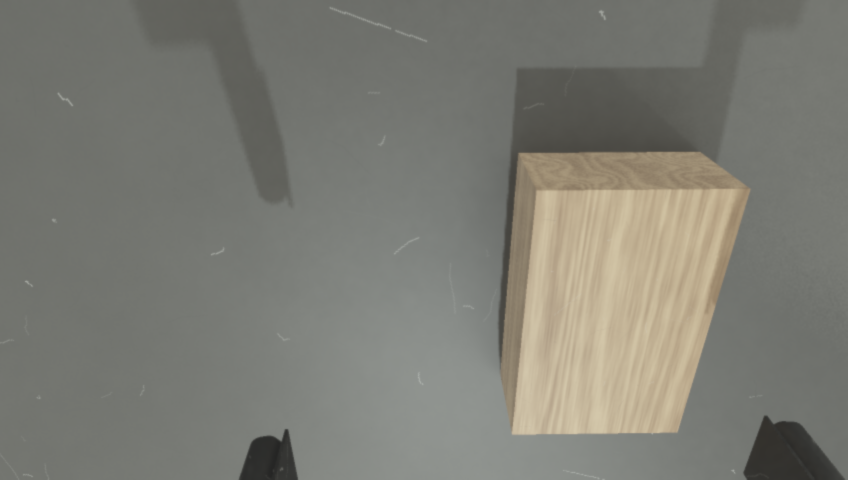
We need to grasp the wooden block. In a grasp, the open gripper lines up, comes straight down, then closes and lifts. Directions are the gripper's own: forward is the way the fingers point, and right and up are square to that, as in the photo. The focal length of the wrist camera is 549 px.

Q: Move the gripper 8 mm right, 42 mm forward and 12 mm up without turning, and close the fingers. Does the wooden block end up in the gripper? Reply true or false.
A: true

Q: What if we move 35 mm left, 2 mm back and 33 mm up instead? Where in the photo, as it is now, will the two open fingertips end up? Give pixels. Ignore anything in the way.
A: (64, 338) and (605, 322)

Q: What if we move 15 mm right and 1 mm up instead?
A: (367, 451) and (828, 438)
